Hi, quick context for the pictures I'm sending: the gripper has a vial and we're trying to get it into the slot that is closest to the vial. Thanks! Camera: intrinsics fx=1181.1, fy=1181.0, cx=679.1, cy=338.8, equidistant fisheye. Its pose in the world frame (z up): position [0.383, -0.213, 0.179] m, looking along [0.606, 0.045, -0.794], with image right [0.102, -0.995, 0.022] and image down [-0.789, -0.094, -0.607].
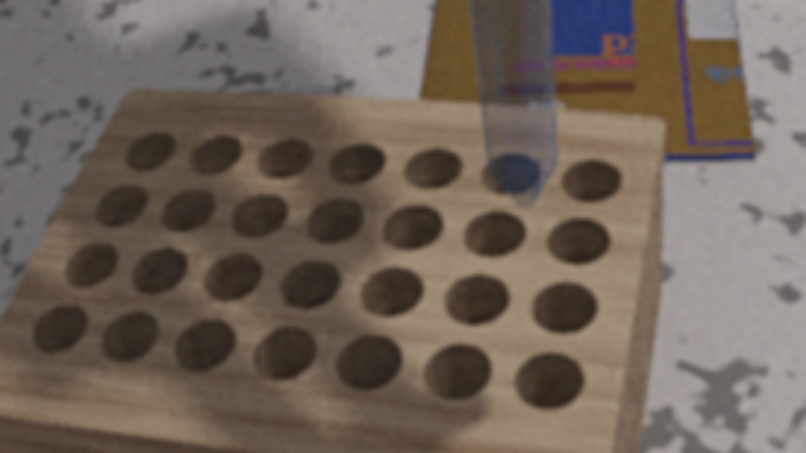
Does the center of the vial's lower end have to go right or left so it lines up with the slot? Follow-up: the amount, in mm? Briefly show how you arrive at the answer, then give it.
Tip at (525, 201), slot at (549, 380)
Gap along the axis ≈ 41.1 mm
Pushed straight in, it lands at (545, 374)
Its miss has a component of 3.6 px left
Scale that way ≈ 6.02 px/mm
Offset = 3.6 / 6.02 = 0.6 mm
Answer: Right, 0.6 mm
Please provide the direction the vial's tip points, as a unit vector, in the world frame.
[0.04, 0.03, -1.00]
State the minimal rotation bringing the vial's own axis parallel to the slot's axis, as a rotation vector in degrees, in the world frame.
[-2, 2, 0]
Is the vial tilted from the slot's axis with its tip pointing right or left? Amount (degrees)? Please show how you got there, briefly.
Tip at (525, 201)
30 mm back along its center line: (513, 36)
If it were straight, that would be at (508, 31)
The difference has a component of 4.4 px right
At about 8.26 px/mm, that's 4.4 / 8.26 = 0.5 mm
Its tail end leans asin(0.5 / 30) = 1° that way, so its tip points left
Answer: Left, 1 degree
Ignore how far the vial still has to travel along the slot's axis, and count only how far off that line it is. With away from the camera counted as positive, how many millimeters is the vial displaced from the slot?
1.4 mm
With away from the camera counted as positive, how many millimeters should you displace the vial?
-1.4 mm
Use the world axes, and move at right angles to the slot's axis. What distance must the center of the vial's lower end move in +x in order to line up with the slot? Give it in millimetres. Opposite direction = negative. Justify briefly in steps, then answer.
Move right ≈ 0.6 mm, along [0.26, -0.97, 0.00]
Move away from the camera ≈ -1.4 mm, along [0.97, 0.26, 0.00]
x: 0.6 × 0.26 + -1.4 × 0.97 = -1.2 mm
Answer: -1.2
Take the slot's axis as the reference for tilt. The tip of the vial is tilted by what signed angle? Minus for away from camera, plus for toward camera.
-2°
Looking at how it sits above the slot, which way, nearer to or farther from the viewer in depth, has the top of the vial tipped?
Toward the viewer
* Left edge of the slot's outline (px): (514, 384)
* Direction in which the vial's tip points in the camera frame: [-0.05, 0.58, 0.82]
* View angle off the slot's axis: 36 degrees
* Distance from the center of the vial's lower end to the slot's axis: 1.5 mm
